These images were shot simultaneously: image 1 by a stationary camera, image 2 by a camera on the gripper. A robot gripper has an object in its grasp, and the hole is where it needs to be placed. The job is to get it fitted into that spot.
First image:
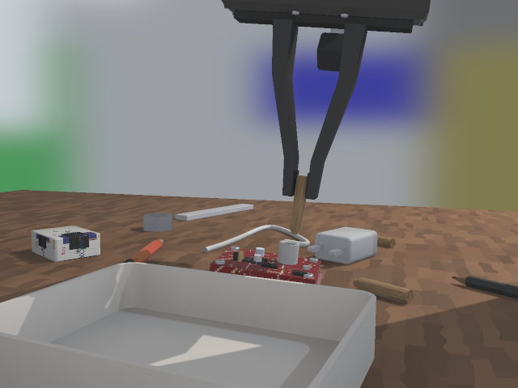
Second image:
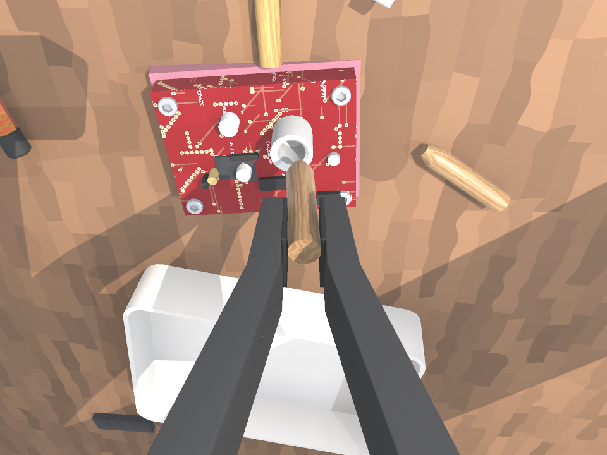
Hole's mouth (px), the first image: (289, 242)
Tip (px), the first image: (294, 233)
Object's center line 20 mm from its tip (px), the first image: (298, 207)
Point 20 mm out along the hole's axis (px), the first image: (292, 216)
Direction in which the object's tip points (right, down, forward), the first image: [-0.15, 0.98, 0.12]
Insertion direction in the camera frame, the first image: [-0.11, 0.99, 0.11]
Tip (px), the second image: (299, 165)
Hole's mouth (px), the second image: (291, 154)
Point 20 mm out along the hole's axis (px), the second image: (290, 186)
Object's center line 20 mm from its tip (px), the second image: (301, 200)
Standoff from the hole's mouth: 7.4 mm
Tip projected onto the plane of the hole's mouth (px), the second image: (299, 154)
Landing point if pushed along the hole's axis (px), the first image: (293, 243)

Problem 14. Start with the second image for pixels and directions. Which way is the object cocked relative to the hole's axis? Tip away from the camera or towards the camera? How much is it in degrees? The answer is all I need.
0°

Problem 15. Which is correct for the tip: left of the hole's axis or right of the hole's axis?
Right

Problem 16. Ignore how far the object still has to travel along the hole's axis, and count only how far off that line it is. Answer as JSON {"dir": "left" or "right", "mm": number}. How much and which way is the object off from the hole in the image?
{"dir": "right", "mm": 2.8}

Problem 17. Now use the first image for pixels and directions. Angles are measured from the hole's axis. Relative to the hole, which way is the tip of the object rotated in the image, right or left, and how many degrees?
Left, 2 degrees

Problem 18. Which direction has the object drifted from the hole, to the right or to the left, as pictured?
It has drifted to the right.

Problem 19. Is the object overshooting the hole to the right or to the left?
right
